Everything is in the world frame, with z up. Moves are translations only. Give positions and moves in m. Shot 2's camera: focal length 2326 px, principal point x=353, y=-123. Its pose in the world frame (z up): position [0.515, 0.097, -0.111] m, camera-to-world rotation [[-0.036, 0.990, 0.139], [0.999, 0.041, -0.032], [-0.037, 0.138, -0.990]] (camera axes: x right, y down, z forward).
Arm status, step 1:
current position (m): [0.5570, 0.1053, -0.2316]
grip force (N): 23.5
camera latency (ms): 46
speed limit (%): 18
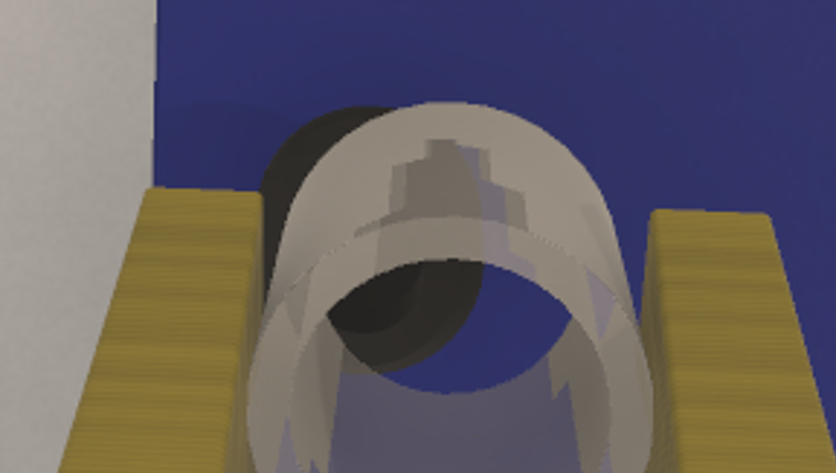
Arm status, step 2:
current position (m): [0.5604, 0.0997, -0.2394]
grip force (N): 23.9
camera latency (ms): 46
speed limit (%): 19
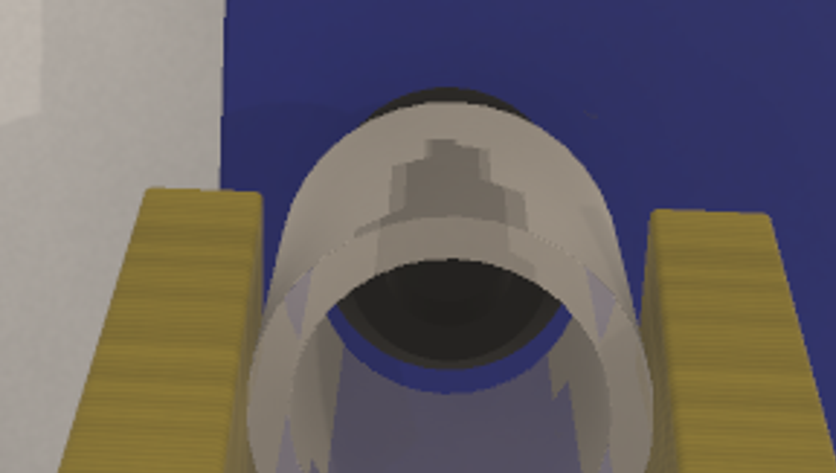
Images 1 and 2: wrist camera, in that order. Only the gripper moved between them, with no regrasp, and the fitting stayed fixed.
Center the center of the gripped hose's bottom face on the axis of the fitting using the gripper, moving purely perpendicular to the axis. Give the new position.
[0.5604, 0.0997, -0.2394]
